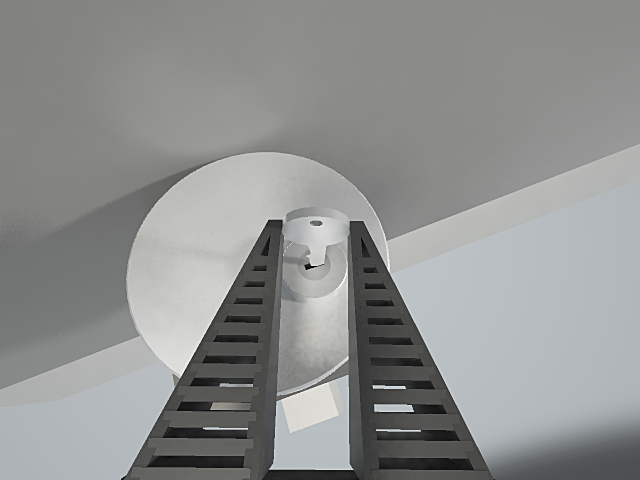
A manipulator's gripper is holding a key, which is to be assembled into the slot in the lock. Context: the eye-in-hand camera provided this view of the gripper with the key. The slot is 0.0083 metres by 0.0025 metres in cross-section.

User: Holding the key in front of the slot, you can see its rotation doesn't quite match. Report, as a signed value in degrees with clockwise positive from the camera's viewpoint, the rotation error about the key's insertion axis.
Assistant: +20 degrees
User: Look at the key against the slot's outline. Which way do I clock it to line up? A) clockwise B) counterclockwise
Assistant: B
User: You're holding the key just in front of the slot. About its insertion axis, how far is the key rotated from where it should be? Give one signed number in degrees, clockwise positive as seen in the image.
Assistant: +20°
